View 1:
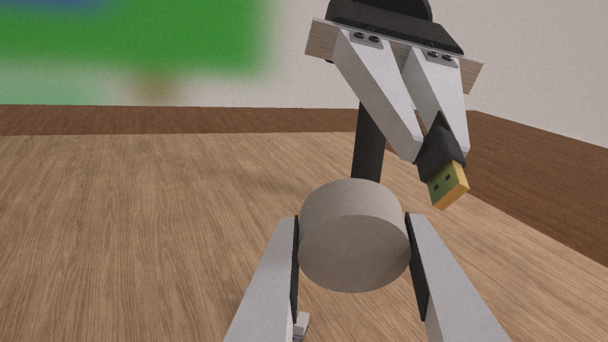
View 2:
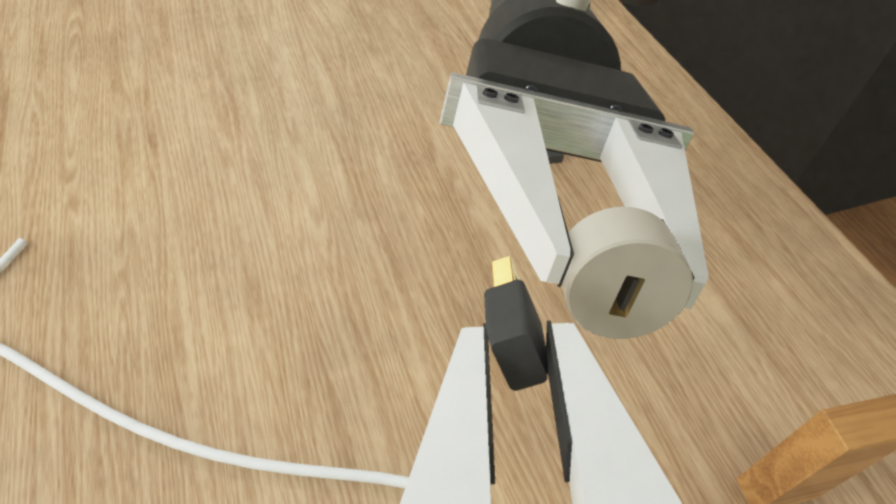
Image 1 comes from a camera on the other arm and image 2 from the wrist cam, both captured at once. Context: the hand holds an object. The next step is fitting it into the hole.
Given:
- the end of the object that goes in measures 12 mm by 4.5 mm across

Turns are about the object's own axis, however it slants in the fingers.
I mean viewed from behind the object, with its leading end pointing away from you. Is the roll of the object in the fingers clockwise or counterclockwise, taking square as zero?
Counterclockwise
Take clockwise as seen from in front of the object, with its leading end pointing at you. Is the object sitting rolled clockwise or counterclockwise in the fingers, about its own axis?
Clockwise
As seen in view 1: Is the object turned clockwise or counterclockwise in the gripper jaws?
Clockwise
